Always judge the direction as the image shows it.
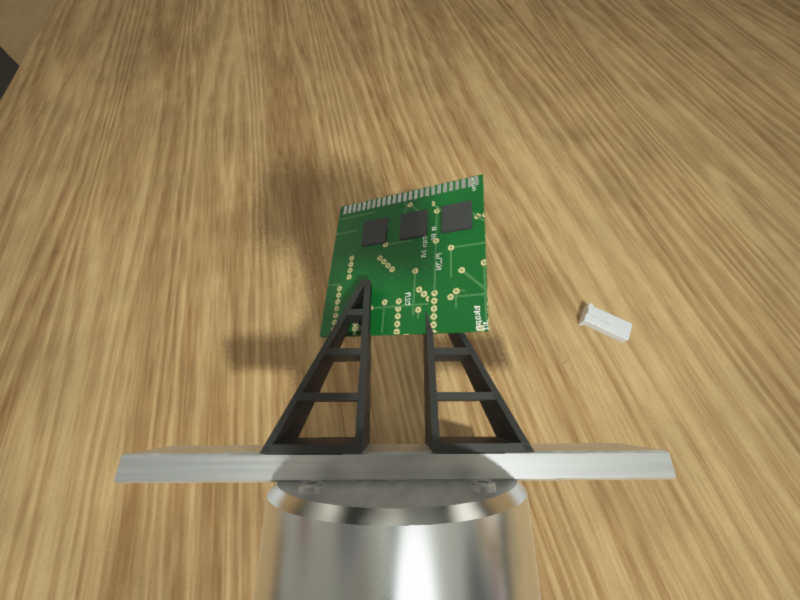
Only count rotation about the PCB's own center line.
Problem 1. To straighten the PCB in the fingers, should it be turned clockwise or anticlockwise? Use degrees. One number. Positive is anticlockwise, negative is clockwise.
-23
